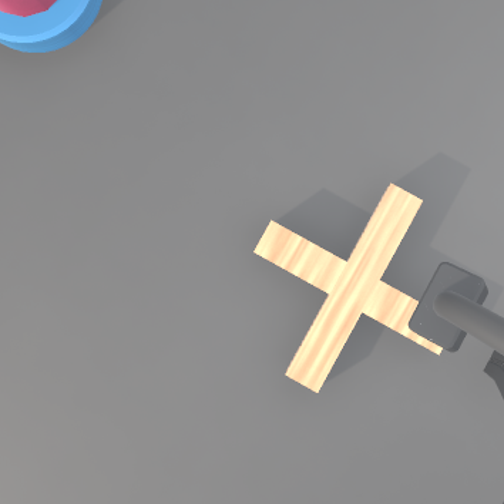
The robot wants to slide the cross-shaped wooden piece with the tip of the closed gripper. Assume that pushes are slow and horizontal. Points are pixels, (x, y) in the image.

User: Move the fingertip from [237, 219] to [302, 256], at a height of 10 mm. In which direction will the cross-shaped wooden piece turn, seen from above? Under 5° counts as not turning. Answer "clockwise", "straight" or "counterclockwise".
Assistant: straight
